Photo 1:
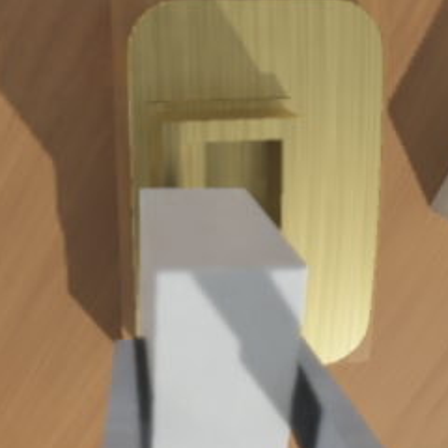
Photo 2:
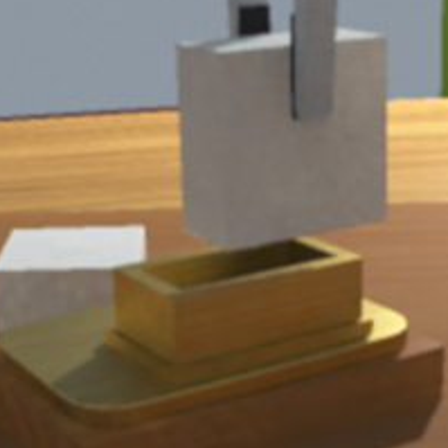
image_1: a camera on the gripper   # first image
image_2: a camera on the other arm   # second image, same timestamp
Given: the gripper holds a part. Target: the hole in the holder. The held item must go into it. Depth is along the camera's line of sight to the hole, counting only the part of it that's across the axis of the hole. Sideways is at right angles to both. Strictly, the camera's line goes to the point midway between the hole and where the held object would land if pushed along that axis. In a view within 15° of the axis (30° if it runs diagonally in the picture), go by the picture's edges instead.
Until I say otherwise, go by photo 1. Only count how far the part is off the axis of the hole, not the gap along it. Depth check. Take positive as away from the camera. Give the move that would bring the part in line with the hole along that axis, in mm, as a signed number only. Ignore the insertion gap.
-2.4

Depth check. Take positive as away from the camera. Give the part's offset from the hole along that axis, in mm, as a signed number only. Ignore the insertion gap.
+2.4

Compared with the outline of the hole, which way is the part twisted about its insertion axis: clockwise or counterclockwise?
It's twisted clockwise.

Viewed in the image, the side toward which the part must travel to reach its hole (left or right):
Right

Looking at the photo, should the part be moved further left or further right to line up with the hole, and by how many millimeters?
Further right, 12.2 mm
